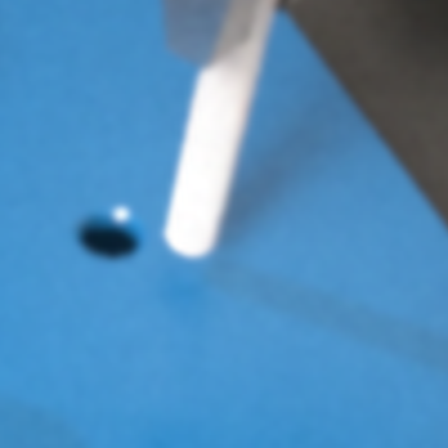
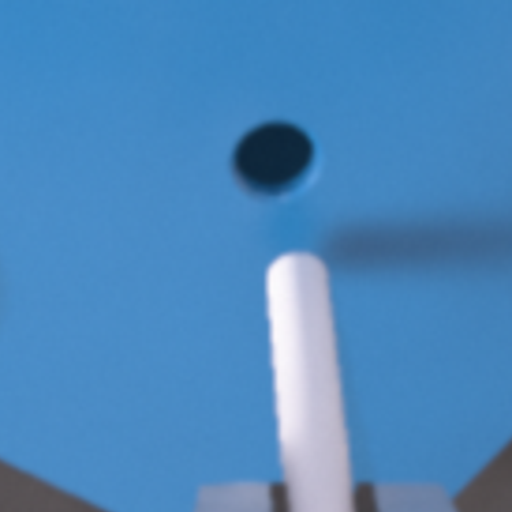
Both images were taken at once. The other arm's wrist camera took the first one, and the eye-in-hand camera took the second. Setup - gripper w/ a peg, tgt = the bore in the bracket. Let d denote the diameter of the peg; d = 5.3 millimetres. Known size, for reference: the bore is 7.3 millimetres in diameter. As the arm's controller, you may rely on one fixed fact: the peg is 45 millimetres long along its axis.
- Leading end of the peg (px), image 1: (192, 235)
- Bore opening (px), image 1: (110, 233)
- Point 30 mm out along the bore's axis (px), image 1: (139, 15)
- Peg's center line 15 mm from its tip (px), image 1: (215, 136)
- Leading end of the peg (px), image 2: (297, 277)
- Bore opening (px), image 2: (276, 162)
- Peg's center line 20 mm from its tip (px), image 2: (311, 418)
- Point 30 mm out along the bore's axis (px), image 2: (310, 356)
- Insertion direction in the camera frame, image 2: [-0.05, -0.66, 0.75]
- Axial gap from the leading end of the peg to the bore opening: 4 mm
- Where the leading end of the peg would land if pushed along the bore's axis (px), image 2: (293, 252)
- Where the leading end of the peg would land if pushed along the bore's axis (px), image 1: (186, 263)
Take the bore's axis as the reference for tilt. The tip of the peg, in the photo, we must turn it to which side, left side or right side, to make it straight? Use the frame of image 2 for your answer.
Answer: left
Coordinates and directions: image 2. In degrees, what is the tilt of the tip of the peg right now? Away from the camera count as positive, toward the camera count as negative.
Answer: -2°
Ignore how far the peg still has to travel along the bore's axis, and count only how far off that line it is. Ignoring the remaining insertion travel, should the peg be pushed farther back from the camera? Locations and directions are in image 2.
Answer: No.
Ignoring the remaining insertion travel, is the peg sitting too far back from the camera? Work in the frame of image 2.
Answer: Yes.
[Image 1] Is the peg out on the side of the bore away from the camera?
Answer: No
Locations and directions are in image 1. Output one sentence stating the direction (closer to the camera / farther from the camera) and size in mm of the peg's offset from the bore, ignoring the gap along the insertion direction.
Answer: The peg is 3 mm closer to the camera.
